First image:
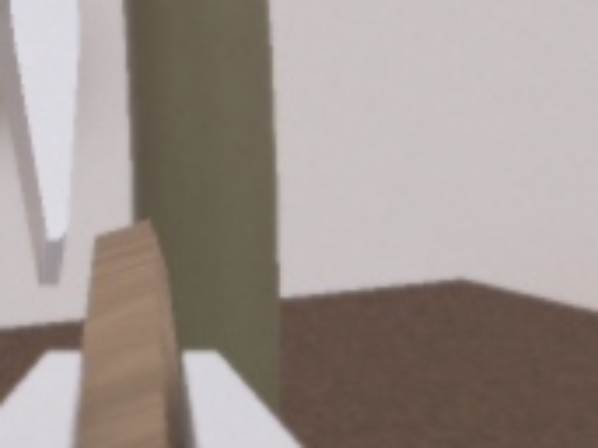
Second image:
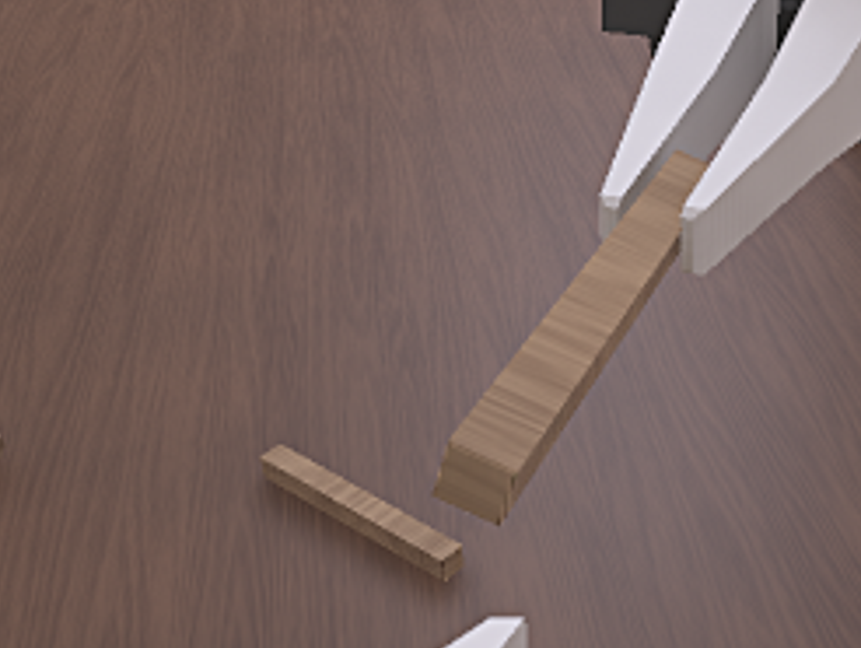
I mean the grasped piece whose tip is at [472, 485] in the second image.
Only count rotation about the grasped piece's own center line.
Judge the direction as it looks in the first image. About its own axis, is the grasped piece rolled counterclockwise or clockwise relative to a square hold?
Counterclockwise
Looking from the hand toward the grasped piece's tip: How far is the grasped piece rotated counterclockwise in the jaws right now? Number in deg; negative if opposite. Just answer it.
18
